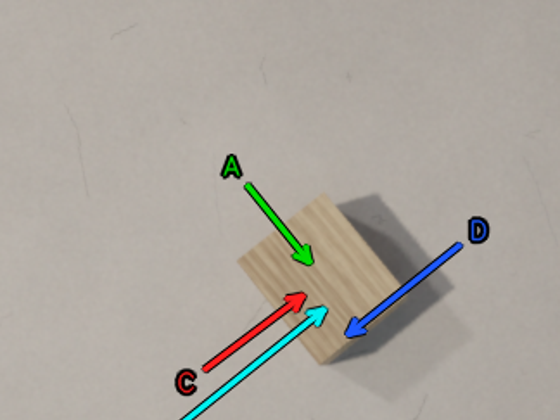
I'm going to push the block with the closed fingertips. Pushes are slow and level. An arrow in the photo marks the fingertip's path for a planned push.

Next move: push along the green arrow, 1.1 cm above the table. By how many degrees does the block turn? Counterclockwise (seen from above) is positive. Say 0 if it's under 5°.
0

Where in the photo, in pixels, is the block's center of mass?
[325, 281]

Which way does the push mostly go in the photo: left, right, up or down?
down

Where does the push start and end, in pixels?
From [247, 185] to [309, 262]
